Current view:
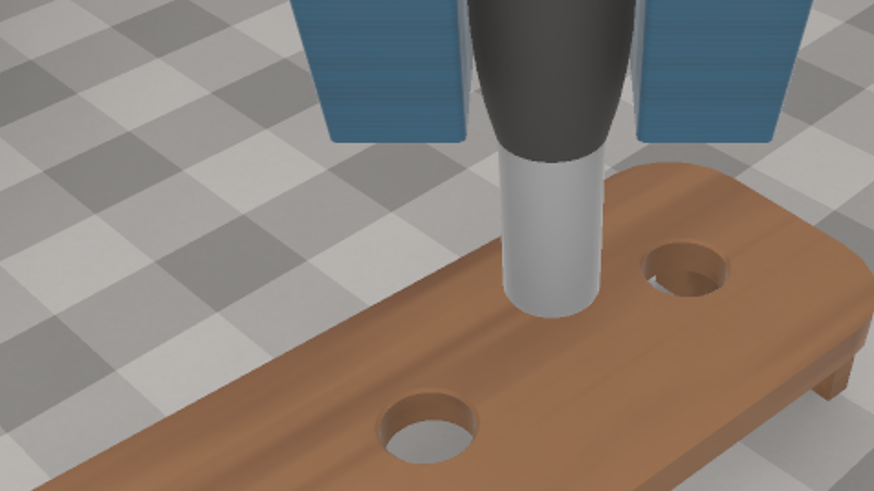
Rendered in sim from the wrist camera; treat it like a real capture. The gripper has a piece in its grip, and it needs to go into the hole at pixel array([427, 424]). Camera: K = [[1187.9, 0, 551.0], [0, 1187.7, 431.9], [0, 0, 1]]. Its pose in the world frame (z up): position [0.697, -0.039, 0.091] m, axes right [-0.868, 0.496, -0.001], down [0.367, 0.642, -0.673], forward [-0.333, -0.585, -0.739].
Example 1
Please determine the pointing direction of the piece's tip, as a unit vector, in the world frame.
[0.00, 0.00, -1.00]
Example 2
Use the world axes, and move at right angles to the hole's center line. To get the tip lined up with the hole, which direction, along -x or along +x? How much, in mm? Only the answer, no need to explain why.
12.0 mm +x
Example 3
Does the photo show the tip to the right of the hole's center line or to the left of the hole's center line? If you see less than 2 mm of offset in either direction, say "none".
Right
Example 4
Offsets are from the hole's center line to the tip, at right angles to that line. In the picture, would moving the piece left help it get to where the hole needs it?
Yes
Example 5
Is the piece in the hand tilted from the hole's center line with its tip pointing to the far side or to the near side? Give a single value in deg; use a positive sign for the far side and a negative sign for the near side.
0
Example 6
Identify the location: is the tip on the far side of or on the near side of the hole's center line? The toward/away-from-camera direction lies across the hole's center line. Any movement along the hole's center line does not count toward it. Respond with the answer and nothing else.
Far side
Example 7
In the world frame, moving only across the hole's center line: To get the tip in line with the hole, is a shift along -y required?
Yes
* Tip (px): [551, 286]
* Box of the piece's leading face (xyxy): [505, 257, 597, 317]
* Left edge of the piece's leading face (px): [505, 289]
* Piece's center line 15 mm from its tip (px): [551, 131]
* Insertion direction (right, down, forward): [0.00, 0.67, 0.74]
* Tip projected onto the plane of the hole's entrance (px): [551, 380]
